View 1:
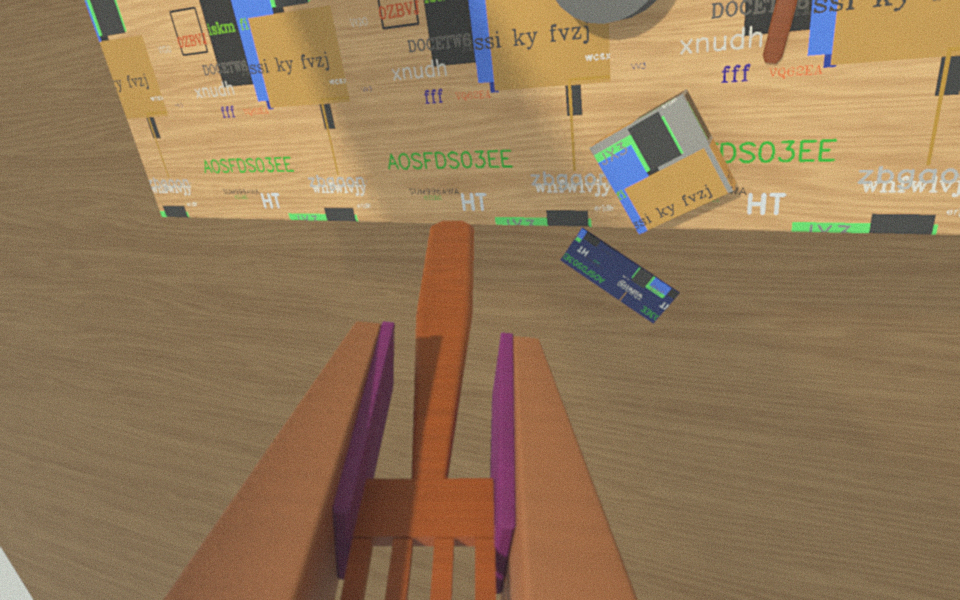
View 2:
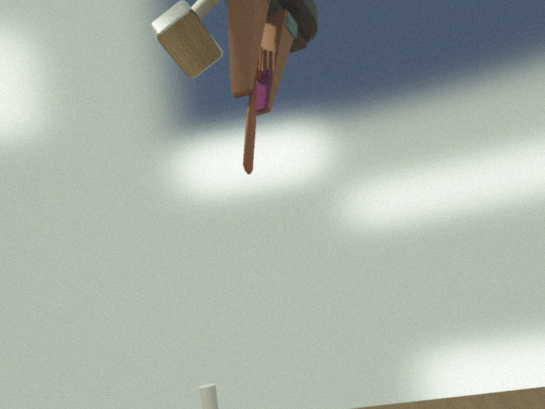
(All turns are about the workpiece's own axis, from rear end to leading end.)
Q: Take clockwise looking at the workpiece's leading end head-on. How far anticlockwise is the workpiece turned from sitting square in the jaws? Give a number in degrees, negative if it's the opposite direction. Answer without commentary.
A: -6
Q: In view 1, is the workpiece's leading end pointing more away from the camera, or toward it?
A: Away
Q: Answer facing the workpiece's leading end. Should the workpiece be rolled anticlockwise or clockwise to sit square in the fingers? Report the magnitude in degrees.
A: 6° anticlockwise
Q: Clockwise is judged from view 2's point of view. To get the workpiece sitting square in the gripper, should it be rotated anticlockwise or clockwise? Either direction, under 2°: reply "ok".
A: Anticlockwise
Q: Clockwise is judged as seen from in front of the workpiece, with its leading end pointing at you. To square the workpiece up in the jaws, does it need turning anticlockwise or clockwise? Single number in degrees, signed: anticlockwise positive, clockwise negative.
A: 6
